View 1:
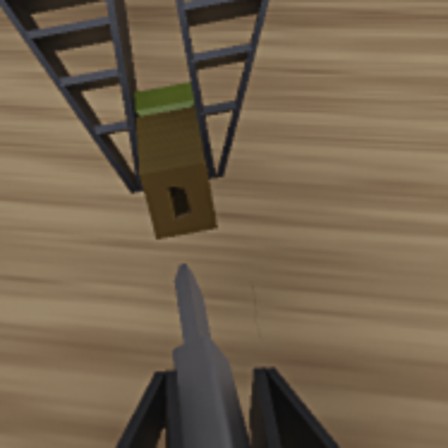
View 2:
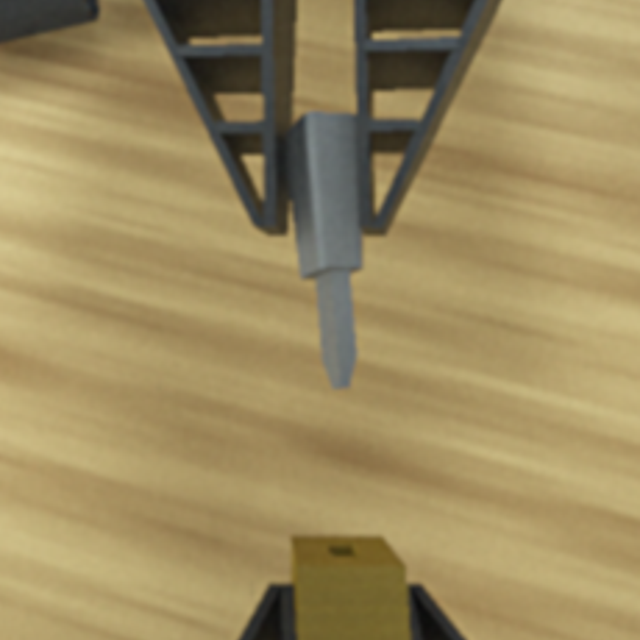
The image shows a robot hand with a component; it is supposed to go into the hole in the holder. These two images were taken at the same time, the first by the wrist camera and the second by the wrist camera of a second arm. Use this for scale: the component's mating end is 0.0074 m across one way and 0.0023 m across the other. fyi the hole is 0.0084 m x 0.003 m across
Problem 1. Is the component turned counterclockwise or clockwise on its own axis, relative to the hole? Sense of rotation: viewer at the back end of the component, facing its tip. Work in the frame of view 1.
counterclockwise

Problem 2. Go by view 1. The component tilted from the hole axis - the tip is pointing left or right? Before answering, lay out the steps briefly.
Tip at (186, 268)
20 mm back along its center line: (208, 401)
If it were straight, that would be at (201, 397)
The difference has a component of 7.0 px right
At about 7.09 px/mm, that's 7.0 / 7.09 = 1.0 mm
Its back end leans asin(1.0 / 20) = 3° that way, so its tip points left
So: left

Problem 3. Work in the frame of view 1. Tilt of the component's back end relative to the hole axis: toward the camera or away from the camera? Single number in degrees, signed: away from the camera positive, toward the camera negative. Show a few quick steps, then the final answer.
If it were straight, the component would be seen about 53° from end-on
It's seen about 57° from end-on
Its back end leans 57 - 53 = 4° away from the camera, so its tip points toward the camera
So: 4

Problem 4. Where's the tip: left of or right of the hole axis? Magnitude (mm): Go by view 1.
left, 0.2 mm

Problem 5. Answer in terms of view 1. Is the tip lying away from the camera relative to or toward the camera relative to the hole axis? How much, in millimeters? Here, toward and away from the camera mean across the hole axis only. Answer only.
toward, 6.0 mm

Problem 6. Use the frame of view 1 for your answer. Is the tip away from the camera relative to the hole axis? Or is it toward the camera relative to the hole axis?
toward

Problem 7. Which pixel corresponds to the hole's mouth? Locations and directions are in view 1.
(179, 202)

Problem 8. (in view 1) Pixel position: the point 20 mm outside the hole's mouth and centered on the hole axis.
(191, 301)

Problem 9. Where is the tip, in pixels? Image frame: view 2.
(340, 388)

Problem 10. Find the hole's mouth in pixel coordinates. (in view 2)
(343, 549)

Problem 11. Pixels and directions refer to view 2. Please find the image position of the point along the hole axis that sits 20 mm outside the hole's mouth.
(337, 374)

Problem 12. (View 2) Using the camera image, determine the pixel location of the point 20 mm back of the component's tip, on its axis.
(327, 227)

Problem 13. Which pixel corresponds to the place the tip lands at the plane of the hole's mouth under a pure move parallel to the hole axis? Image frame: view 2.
(346, 560)

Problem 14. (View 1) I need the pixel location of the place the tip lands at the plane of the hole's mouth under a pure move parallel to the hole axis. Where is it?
(175, 179)

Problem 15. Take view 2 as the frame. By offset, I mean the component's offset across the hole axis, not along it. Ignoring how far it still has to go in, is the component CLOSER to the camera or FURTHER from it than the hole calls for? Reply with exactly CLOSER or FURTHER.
CLOSER

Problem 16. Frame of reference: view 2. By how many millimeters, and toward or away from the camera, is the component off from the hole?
6.0 mm toward the camera.
